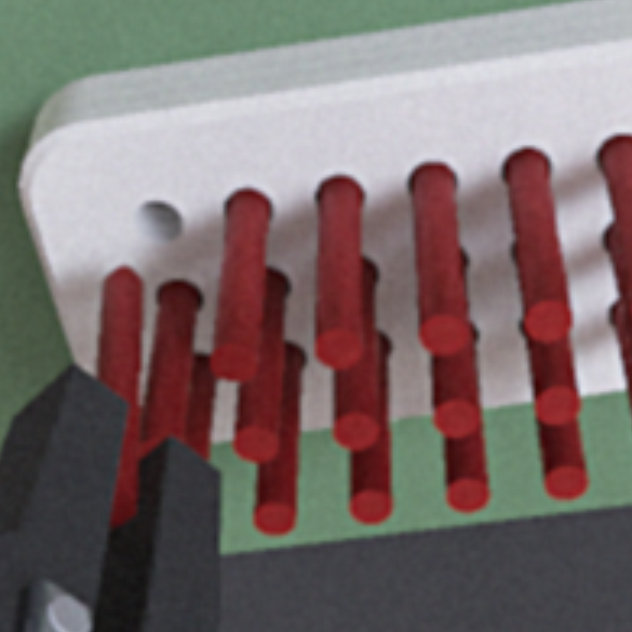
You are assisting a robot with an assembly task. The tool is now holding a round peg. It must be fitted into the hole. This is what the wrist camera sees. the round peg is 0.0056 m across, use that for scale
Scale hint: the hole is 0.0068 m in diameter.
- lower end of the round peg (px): x=124, y=272
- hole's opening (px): x=158, y=222
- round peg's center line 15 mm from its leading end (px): x=120, y=339
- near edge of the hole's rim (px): x=162, y=200
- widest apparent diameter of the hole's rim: 51 px
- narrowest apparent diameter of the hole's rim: 44 px
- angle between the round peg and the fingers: 4°
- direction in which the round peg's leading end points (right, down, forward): [-0.07, -0.67, 0.74]
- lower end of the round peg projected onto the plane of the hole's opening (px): x=128, y=250
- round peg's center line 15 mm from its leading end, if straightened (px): x=111, y=337
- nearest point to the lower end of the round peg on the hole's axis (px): x=154, y=244

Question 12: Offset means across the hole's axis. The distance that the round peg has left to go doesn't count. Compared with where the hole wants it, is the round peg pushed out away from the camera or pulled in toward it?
Pushed out

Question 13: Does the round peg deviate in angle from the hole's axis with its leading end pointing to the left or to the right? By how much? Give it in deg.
4° left
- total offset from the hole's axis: 6.2 mm
